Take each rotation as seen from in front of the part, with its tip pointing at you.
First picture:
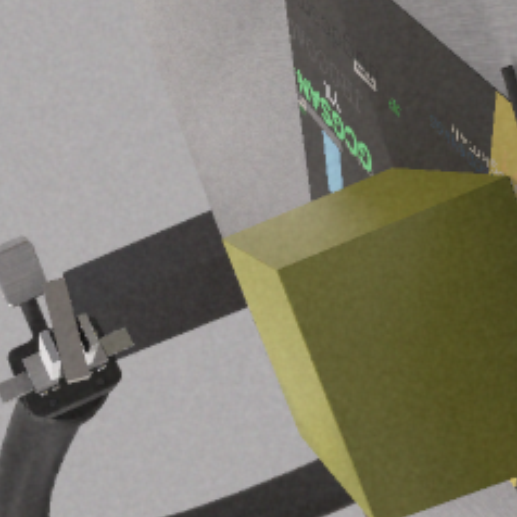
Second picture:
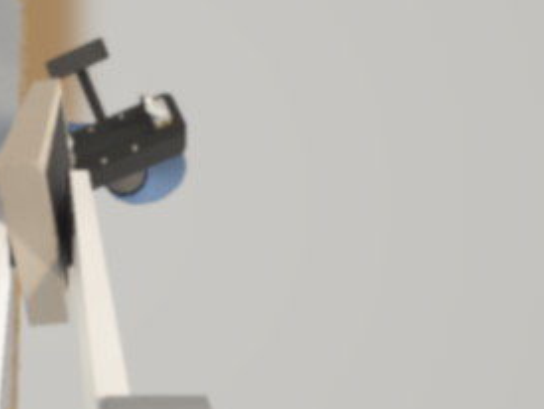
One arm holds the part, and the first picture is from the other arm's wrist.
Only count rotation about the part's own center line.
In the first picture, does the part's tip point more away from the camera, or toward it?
Toward
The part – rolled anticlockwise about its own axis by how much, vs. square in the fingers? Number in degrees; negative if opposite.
-10
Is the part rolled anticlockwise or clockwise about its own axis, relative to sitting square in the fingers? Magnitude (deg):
Clockwise, 10 degrees
